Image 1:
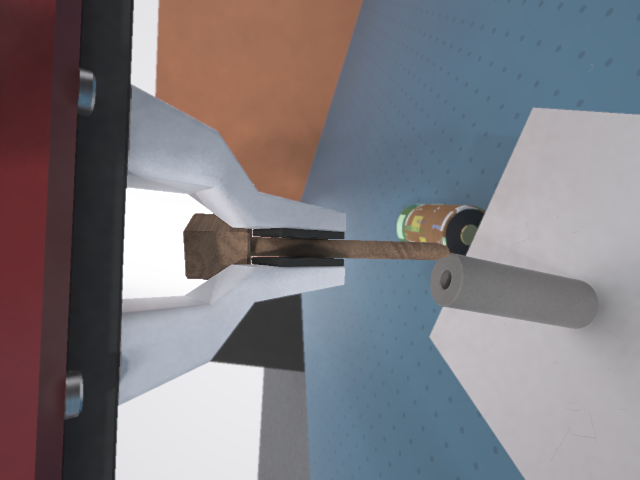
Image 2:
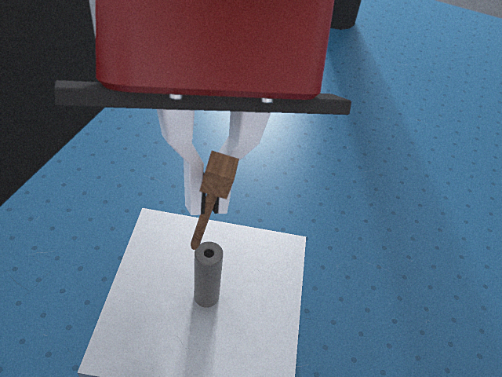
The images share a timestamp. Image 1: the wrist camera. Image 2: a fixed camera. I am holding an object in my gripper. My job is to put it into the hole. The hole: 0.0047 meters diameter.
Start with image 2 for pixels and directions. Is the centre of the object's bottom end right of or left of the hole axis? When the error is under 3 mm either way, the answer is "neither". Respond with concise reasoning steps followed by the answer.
Tip at (194, 247), hole at (208, 252)
Gap along the axis ≈ 2.6 mm
Pushed straight in, it lands at (193, 250)
Its miss has a component of 15.0 px left
Scale that way ≈ 2.2 px/mm
Offset = 15.0 / 2.2 = 6.8 mm
Answer: Left
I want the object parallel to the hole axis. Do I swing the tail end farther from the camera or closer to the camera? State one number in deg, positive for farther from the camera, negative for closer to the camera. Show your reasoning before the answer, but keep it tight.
Tip at (194, 247)
50 mm back along its center line: (218, 177)
If it were straight, that would be at (194, 170)
The difference has a component of 4.6 px closer to the camera
At about 1.95 px/mm, that's 4.6 / 1.95 = 2.4 mm
Its tail end leans asin(2.4 / 50) = 3° that way, so its tip points farther from the camera
Answer: 3
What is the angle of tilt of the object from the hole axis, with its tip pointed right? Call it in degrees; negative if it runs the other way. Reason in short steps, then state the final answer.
Tip at (194, 247)
50 mm back along its center line: (218, 177)
If it were straight, that would be at (194, 170)
The difference has a component of 23.6 px right
At about 2.69 px/mm, that's 23.6 / 2.69 = 8.8 mm
Its tail end leans asin(8.8 / 50) = 10° that way, so its tip points left
Answer: -10
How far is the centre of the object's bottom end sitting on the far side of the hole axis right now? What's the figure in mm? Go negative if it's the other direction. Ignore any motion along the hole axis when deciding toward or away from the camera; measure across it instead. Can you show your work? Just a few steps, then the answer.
Image 2: tip at (194, 247), hole at (208, 252)
Image 1: tip at (446, 251), hole at (444, 279)
Let g be the gap along the axis, d the offset away from image 2's camera, and s the offset to the right in image 2
s ≈ -6.8 mm
In image 2 it looks 2.2 mm out along the axis: 0.56 g + 0.83 d + 0.02 s = 2.2
In image 1 it looks 0.7 mm out along the axis: 0.84 g - 0.54 d + 0.12 s = 0.7
Solving: g = 2.5 mm, d = 1.1 mm
Answer: 1.1
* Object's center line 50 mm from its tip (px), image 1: (228, 245)
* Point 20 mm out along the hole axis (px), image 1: (368, 264)
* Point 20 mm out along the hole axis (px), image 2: (210, 226)
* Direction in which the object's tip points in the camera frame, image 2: [-0.27, 0.61, 0.74]
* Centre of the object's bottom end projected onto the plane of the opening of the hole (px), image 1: (455, 253)
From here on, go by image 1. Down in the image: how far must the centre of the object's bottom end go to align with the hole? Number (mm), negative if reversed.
6.5
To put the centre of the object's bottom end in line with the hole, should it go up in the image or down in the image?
Down
